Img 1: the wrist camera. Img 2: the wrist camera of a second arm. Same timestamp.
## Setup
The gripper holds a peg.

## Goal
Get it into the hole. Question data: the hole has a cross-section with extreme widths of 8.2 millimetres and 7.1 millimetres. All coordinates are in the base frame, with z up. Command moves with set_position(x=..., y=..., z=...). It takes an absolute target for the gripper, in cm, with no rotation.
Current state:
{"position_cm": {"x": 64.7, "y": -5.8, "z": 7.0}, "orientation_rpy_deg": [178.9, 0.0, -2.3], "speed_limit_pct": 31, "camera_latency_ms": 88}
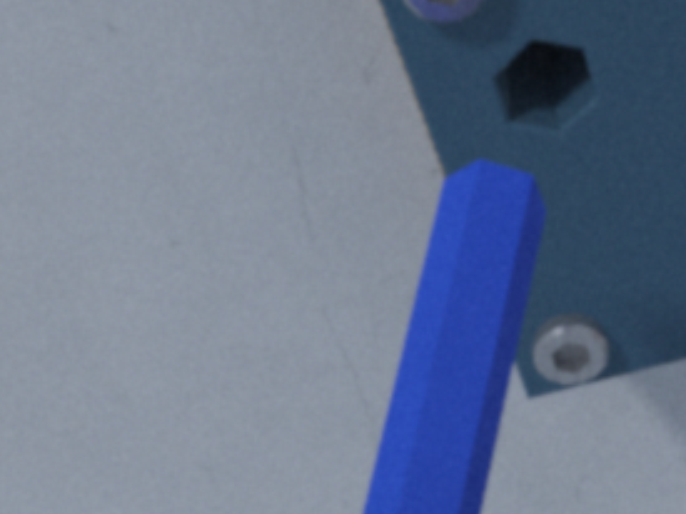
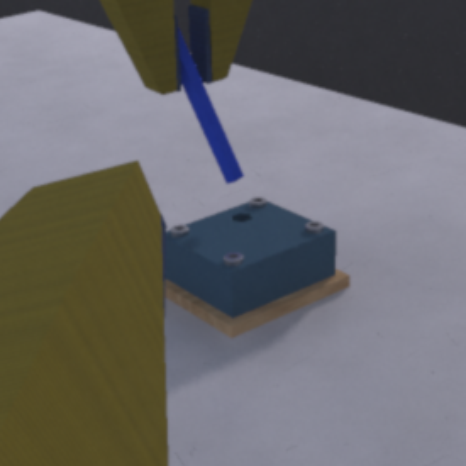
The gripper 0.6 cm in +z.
set_position(x=64.7, y=-5.8, z=7.6)
